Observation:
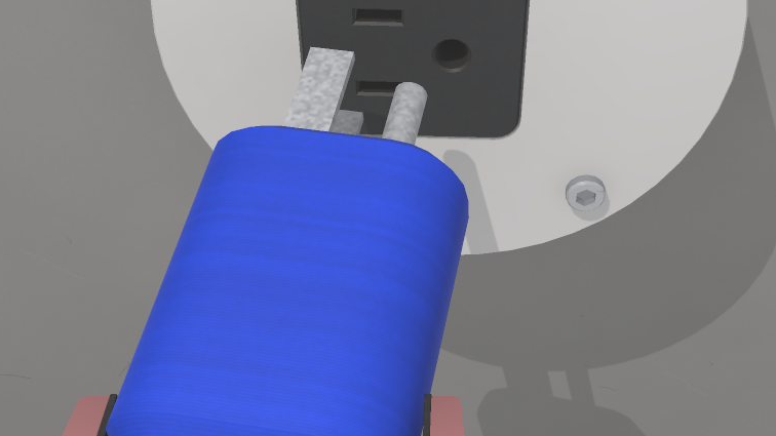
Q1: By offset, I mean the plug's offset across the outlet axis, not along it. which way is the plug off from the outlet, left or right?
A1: left
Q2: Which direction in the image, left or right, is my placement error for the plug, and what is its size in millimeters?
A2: Left, 5.6 mm
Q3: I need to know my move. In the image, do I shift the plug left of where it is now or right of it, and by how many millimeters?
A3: Right of it, 5.6 mm
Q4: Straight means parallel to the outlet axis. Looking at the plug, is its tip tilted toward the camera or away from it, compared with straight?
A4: toward
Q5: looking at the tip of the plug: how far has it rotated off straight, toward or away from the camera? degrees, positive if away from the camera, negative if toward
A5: -13°
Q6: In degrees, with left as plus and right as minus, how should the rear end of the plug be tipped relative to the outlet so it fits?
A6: -8°
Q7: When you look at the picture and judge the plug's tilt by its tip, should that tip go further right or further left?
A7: The tip should go further left.
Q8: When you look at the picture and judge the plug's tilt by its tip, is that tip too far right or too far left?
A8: The tip is too far right.
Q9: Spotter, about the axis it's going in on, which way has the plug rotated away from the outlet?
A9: Counterclockwise
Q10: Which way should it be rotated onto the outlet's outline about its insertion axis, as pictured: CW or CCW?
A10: CW
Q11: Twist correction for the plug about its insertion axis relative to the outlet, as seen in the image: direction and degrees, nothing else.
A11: clockwise 2°
